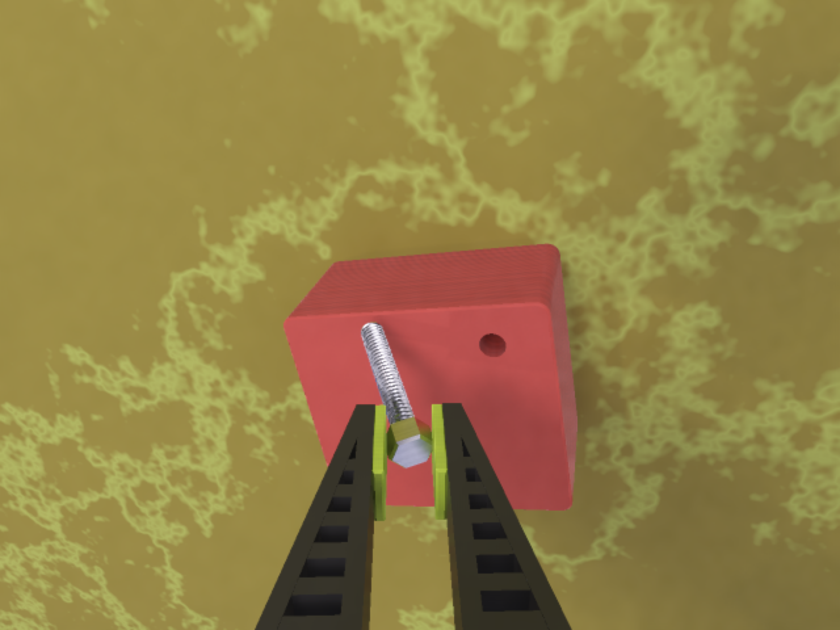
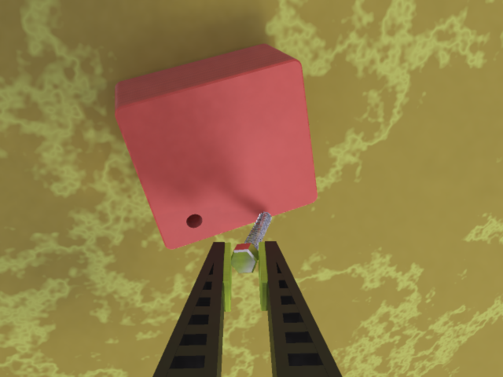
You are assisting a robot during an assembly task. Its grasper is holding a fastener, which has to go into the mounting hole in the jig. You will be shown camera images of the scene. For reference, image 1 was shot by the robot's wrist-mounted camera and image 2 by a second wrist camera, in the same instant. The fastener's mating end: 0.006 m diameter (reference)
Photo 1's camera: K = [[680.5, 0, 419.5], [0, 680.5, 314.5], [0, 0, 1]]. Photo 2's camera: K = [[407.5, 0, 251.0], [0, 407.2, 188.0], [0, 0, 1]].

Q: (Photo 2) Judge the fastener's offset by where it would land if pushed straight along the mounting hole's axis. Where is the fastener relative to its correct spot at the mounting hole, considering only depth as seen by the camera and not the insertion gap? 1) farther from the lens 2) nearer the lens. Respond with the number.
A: 1
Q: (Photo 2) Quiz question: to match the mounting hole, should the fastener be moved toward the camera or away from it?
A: Toward it
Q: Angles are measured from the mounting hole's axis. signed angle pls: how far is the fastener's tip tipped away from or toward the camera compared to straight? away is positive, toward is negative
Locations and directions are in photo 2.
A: +20.2°
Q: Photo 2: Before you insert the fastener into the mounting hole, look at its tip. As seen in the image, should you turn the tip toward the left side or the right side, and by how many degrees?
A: The left side, 23.6 degrees
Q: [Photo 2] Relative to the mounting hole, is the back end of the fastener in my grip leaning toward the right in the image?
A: No
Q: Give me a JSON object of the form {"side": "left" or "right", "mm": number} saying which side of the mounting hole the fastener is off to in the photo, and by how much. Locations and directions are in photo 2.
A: {"side": "right", "mm": 29.3}
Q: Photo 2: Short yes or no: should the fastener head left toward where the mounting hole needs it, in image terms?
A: Yes
